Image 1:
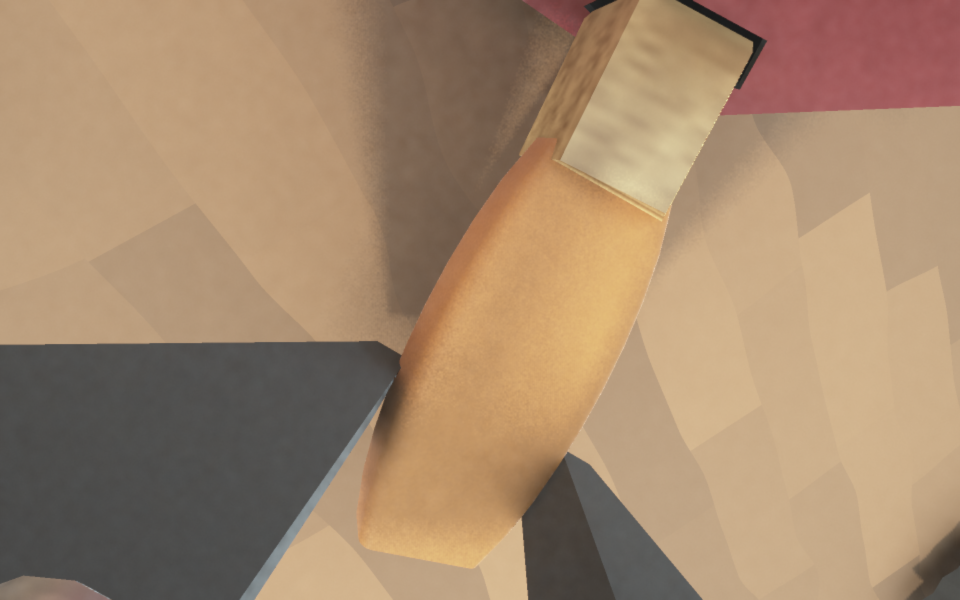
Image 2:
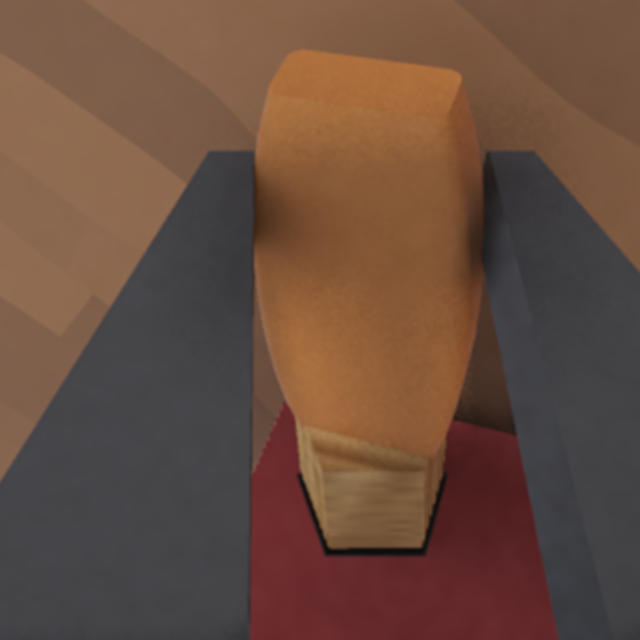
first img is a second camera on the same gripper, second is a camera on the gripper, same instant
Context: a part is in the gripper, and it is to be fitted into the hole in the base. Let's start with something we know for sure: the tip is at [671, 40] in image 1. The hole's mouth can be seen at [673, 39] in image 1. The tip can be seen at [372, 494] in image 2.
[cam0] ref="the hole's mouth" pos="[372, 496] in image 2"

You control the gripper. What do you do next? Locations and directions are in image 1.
It's lined up and straight, so push it straight in.
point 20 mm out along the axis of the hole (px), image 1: [608, 165]
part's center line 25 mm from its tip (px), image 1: [592, 196]
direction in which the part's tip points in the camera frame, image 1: [0.44, -0.89, -0.16]
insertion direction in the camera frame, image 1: [0.44, -0.89, -0.16]
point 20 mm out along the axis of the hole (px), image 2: [371, 429]
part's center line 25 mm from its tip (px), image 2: [371, 410]
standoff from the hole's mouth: 0 mm
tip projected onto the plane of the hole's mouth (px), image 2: [372, 495]
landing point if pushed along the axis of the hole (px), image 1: [672, 39]
